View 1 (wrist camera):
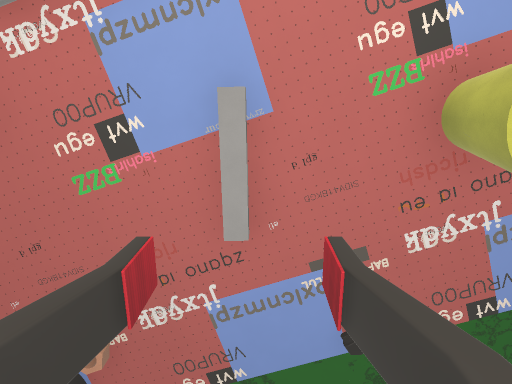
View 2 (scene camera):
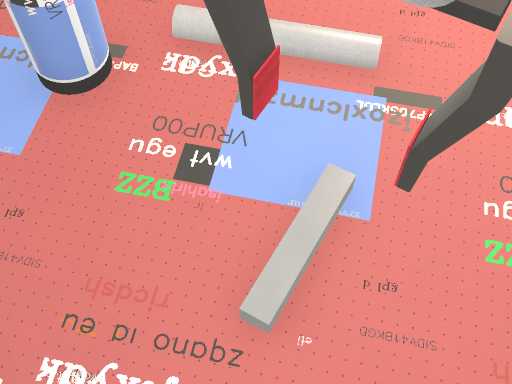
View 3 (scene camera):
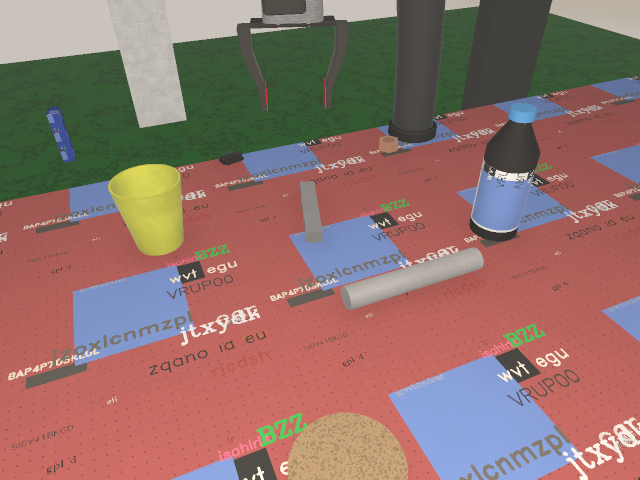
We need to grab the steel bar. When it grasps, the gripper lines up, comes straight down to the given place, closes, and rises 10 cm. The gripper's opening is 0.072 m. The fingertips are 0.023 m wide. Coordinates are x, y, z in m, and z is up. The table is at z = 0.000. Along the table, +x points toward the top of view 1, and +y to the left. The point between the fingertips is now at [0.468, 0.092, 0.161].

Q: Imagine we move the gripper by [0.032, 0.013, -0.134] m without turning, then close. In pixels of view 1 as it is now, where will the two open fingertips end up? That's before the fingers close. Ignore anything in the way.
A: [189, 147] and [279, 147]

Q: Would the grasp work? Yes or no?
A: No

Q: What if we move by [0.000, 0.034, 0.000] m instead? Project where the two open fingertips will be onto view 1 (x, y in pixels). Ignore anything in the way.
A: [77, 260] and [243, 260]

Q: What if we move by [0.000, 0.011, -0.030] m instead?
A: [152, 234] and [291, 234]

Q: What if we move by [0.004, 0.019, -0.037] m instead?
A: [141, 221] and [275, 221]

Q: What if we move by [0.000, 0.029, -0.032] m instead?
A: [119, 232] and [255, 232]

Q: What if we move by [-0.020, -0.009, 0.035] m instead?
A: [153, 360] and [365, 362]

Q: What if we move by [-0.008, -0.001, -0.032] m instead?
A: [177, 247] and [313, 247]

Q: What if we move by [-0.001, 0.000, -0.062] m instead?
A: [187, 216] and [304, 216]

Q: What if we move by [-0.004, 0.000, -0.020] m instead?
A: [169, 249] and [315, 249]
